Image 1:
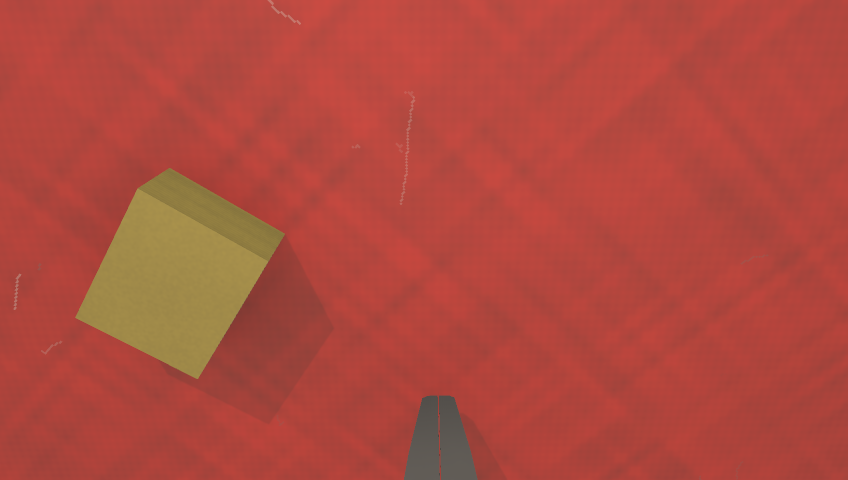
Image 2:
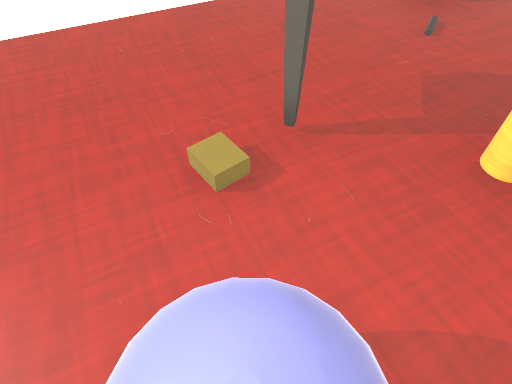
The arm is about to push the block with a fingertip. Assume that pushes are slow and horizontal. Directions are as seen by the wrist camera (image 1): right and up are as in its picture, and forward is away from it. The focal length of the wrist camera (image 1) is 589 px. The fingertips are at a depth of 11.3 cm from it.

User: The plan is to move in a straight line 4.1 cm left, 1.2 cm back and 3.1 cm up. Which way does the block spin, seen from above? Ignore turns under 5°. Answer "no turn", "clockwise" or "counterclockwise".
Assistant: counterclockwise
